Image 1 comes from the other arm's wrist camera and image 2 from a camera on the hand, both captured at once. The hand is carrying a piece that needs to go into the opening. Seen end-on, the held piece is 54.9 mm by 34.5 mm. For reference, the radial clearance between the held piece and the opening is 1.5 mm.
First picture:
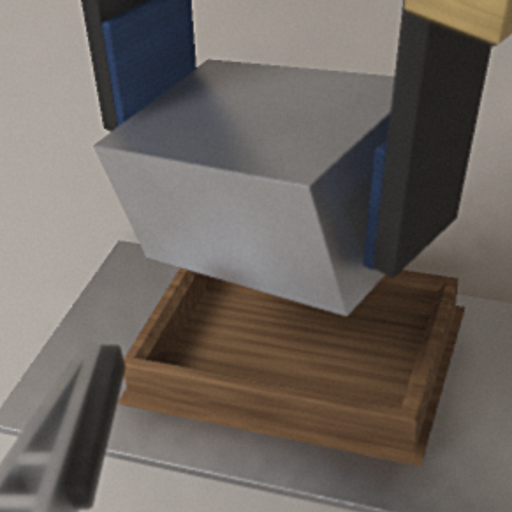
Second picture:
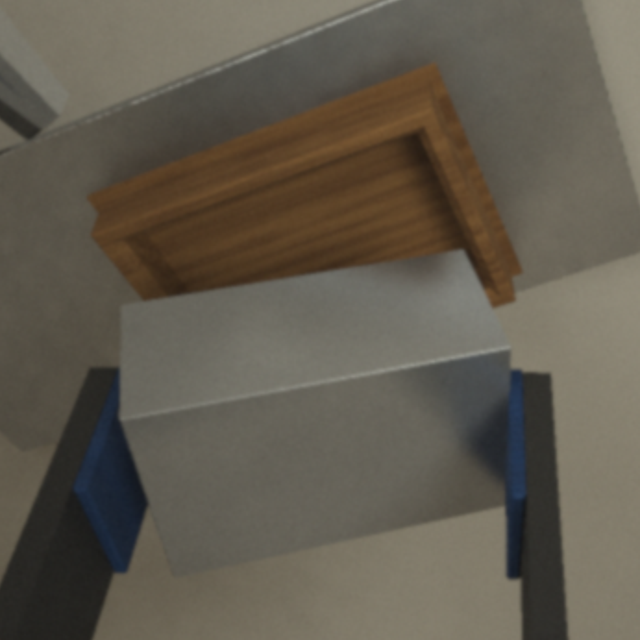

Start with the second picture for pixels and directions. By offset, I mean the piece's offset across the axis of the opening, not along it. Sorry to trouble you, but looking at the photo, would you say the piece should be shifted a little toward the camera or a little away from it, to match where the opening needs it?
toward
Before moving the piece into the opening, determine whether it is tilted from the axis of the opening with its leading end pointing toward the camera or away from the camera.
Away
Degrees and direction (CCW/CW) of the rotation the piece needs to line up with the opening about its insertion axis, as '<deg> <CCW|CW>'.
20.0 CCW
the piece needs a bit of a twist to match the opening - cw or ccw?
ccw
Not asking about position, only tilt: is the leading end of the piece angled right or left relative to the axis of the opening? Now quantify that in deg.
10.5° left
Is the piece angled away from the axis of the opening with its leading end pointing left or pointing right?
Left
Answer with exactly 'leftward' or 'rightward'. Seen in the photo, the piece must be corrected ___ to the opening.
leftward
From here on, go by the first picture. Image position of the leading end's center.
[290, 234]
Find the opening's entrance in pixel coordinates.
[295, 318]
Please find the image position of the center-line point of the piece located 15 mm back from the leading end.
[269, 170]
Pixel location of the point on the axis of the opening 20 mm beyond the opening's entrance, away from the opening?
[288, 247]
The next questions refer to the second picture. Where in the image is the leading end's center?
[310, 358]
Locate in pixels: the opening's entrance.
[313, 271]
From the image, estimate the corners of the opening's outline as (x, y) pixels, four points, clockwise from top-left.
[122, 246], [418, 137], [490, 294], [227, 379]
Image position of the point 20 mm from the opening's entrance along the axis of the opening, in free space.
[307, 343]
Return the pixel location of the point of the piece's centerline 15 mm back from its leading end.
[324, 415]
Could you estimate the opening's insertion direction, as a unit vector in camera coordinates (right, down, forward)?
[-0.07, -0.69, 0.72]
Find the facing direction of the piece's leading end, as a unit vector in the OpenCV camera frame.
[-0.26, -0.61, 0.75]
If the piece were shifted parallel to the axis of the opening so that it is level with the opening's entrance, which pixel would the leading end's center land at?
[316, 277]
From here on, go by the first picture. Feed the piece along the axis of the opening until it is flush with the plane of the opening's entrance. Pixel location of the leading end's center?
[297, 314]
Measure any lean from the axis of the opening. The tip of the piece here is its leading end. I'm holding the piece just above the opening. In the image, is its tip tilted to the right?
Yes
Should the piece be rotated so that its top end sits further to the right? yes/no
yes
